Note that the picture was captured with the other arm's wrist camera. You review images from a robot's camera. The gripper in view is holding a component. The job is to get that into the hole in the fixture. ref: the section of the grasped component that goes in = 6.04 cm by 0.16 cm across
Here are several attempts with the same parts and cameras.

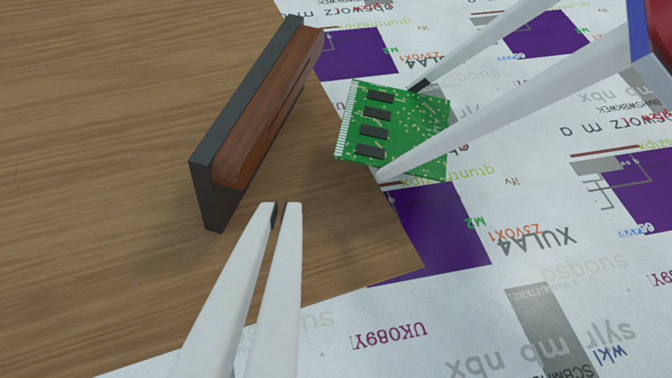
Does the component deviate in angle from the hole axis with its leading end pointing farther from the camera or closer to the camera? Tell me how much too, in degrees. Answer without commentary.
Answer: closer, 9°
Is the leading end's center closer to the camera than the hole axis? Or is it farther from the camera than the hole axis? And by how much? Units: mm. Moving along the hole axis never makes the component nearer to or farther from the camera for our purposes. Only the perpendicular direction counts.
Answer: farther, 4 mm
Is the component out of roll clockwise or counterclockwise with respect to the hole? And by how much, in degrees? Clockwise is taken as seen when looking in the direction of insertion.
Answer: 0°
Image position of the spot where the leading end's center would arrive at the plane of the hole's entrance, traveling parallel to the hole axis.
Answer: x=290, y=102
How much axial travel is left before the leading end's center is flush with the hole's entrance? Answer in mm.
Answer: 29 mm

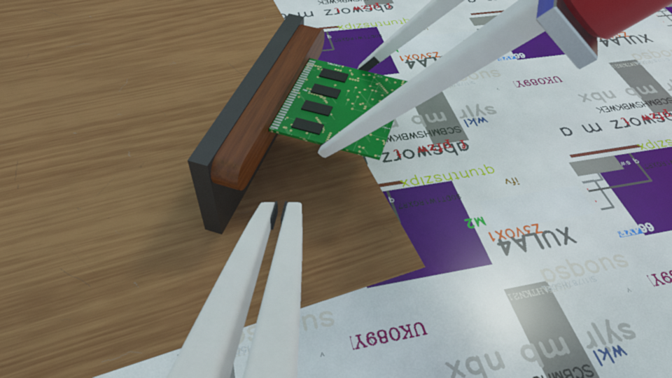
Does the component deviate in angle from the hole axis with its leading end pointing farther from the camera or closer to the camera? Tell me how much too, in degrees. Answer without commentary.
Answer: 0°
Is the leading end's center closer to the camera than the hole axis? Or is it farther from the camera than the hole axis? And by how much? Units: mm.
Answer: 0 mm
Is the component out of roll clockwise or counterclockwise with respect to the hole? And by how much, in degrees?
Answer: 0°
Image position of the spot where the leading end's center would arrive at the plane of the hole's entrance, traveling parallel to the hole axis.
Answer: x=290, y=92
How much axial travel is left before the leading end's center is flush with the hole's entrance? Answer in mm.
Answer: 0 mm

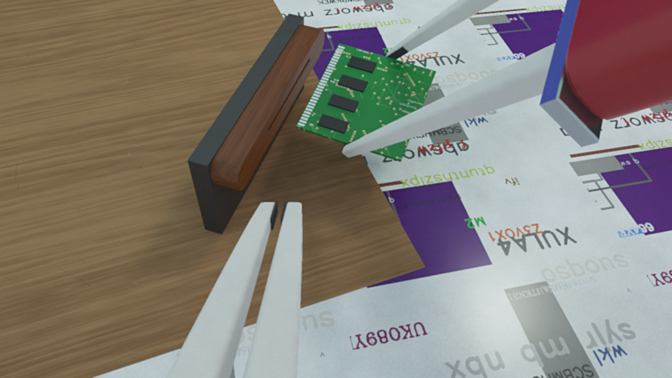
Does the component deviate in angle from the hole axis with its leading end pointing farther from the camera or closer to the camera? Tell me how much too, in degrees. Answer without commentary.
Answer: farther, 2°
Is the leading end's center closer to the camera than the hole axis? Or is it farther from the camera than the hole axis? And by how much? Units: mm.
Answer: farther, 9 mm
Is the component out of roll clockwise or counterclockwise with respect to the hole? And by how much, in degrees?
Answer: counterclockwise, 12°
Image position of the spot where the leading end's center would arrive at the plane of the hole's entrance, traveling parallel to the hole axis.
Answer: x=298, y=78
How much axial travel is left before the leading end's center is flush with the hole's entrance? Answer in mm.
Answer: 12 mm

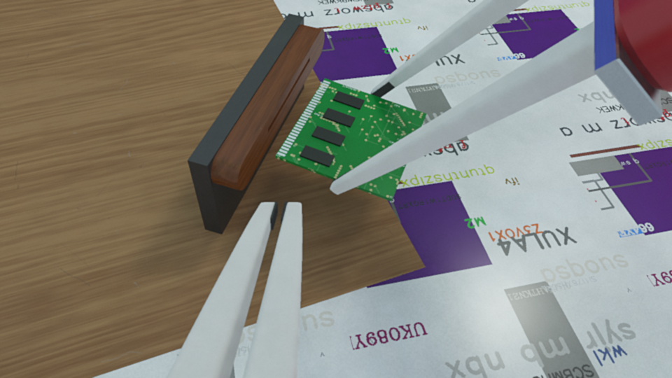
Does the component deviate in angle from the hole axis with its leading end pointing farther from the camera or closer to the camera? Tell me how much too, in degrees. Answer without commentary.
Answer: closer, 1°
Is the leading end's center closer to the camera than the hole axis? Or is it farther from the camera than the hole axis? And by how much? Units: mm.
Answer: closer, 18 mm
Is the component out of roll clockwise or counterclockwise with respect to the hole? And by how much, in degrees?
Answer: 0°
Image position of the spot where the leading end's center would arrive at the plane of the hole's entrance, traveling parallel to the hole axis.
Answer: x=275, y=108
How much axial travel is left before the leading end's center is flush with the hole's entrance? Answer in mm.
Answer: 13 mm

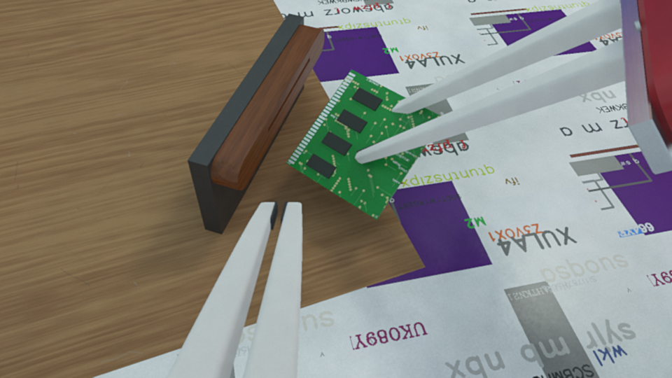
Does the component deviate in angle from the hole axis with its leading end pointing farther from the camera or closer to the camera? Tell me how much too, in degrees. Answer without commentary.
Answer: farther, 13°
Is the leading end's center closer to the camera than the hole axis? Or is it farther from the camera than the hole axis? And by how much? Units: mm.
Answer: farther, 1 mm
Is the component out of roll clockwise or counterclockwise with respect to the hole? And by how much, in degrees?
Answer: counterclockwise, 27°
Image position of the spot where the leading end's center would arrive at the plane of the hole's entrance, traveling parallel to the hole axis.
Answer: x=287, y=107
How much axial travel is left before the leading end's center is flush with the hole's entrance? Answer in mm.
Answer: 18 mm

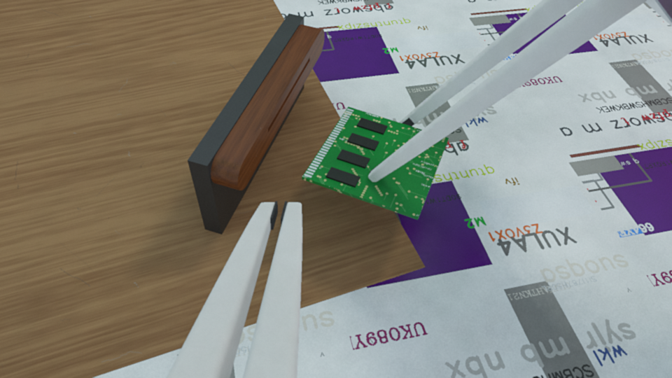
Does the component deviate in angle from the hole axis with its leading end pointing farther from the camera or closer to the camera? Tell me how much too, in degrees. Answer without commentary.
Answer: farther, 3°
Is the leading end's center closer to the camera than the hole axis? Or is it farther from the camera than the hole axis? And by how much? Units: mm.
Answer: closer, 10 mm
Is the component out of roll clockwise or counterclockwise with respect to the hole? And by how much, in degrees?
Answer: clockwise, 5°
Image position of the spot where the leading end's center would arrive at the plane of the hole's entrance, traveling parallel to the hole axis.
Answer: x=276, y=126
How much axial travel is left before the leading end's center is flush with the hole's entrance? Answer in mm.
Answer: 27 mm

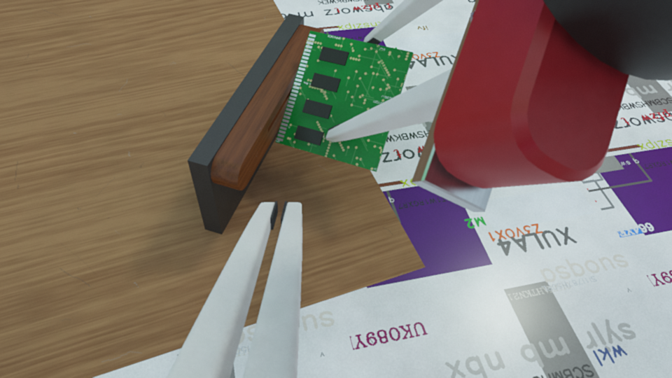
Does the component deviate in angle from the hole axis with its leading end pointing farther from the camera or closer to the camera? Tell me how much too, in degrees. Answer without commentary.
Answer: farther, 10°
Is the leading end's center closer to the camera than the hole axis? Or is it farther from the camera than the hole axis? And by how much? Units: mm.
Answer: closer, 2 mm
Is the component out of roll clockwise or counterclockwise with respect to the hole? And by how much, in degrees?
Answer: counterclockwise, 38°
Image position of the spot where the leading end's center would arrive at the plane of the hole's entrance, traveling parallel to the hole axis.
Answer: x=290, y=86
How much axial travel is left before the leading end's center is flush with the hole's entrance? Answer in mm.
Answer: 1 mm

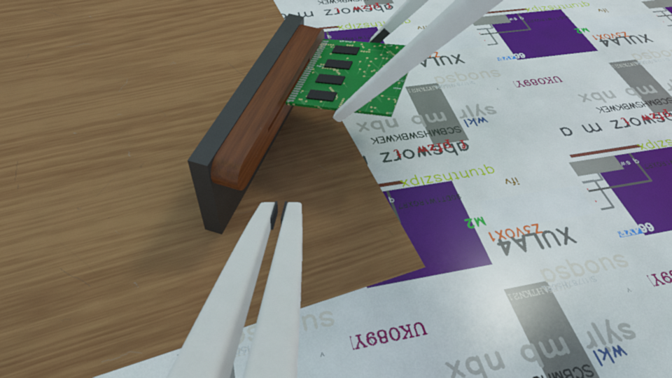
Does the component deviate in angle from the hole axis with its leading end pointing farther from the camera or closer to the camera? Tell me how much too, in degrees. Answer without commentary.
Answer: farther, 7°
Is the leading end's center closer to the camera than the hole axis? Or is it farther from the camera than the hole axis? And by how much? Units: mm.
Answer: farther, 18 mm
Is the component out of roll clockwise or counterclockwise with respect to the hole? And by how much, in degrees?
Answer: 0°
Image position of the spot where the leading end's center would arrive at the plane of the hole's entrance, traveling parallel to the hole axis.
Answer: x=304, y=69
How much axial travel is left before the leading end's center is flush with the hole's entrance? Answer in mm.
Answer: 0 mm
